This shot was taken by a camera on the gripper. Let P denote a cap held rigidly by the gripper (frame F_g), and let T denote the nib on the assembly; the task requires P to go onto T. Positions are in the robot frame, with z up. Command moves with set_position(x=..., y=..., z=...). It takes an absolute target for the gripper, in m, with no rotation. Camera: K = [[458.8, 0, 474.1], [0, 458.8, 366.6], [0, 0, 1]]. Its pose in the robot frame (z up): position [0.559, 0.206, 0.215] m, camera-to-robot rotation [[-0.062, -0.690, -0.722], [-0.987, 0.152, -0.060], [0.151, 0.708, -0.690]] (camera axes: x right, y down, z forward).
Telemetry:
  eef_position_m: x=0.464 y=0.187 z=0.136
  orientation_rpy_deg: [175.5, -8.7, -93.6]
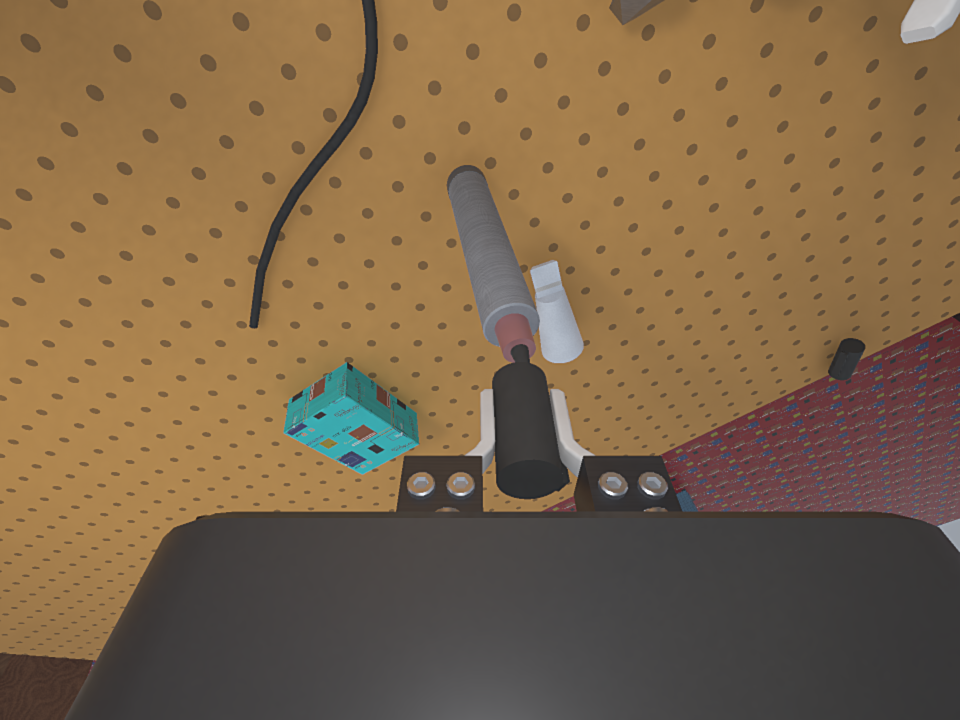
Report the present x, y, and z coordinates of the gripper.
x=0.464 y=0.187 z=0.136

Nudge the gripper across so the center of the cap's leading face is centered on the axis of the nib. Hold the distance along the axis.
set_position(x=0.463, y=0.184, z=0.136)
